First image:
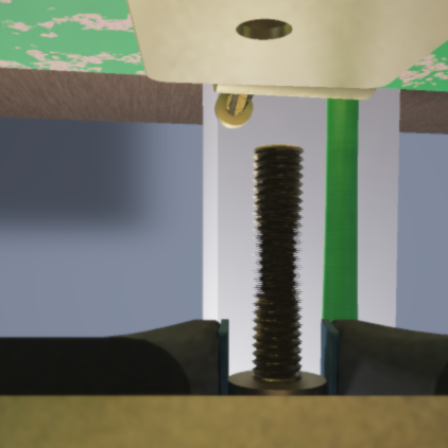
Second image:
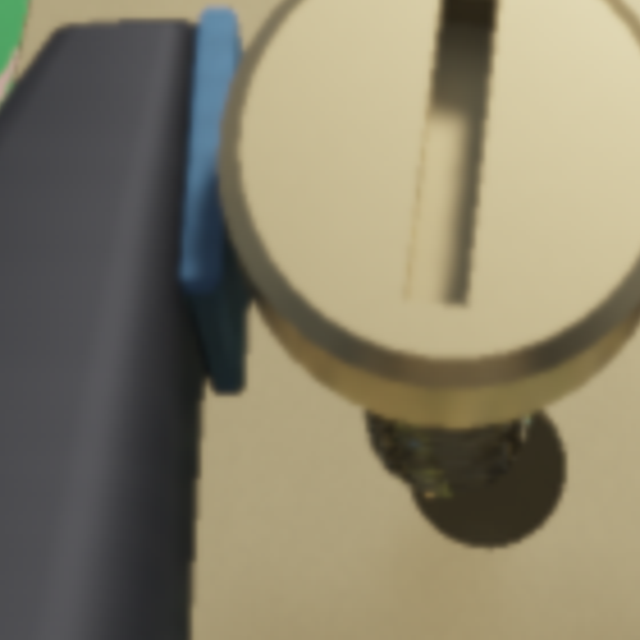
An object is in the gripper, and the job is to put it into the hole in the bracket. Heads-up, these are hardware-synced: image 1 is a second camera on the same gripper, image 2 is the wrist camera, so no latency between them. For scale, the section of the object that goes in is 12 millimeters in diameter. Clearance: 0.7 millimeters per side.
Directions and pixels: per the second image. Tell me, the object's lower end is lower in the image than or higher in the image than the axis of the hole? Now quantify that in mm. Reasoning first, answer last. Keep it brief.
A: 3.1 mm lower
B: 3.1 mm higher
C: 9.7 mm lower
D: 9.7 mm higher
Leading end at (446, 414), hole at (486, 465)
Gap along the axis ≈ 28.2 mm
Pushed straight in, it lands at (445, 503)
Its miss has a component of 37.8 px toward the bottom of the picture
Scale that way ≈ 12.37 px/mm
Offset = 37.8 / 12.37 = 3.1 mm
Final answer: A

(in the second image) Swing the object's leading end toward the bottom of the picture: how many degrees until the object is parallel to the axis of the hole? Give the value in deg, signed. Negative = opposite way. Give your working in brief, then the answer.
Leading end at (446, 414)
50 mm back along its center line: (451, 219)
If it were straight, that would be at (448, 169)
The difference has a component of 49.2 px toward the bottom of the picture
At about 18.16 px/mm, that's 49.2 / 18.16 = 2.7 mm
Its back end leans asin(2.7 / 50) = 3° that way, so its leading end points toward the top of the picture
Final answer: 3
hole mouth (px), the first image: (264, 29)
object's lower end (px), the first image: (278, 149)
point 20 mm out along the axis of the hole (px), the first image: (263, 116)
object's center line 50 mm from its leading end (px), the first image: (277, 364)
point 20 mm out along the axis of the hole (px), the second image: (491, 401)
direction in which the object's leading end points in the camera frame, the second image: [0.00, 0.45, 0.89]
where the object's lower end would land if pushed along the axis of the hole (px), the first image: (279, 24)
